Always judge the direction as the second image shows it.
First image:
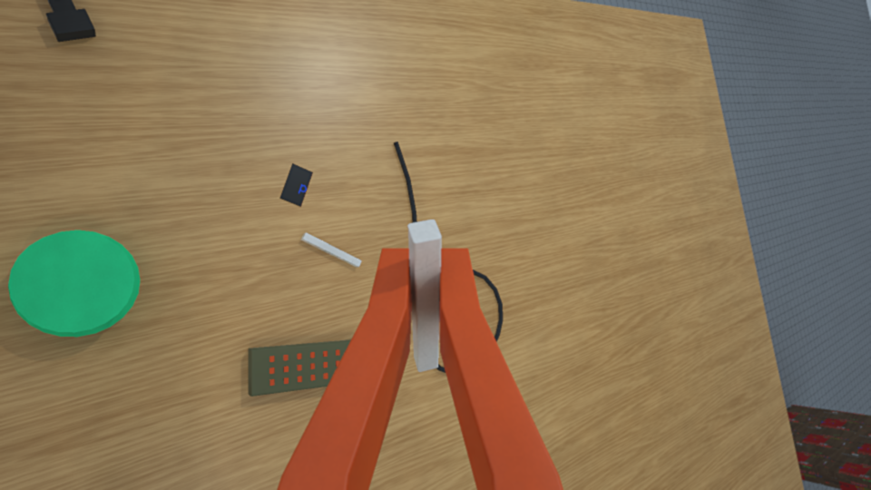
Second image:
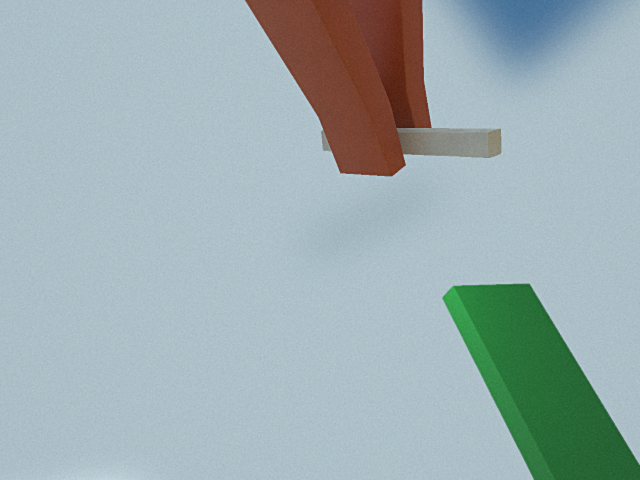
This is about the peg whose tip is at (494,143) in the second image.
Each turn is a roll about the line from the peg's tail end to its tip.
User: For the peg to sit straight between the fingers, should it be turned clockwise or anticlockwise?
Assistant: anticlockwise

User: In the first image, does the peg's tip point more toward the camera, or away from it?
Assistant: away

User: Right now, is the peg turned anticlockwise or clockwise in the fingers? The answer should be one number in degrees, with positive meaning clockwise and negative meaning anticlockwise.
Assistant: 16
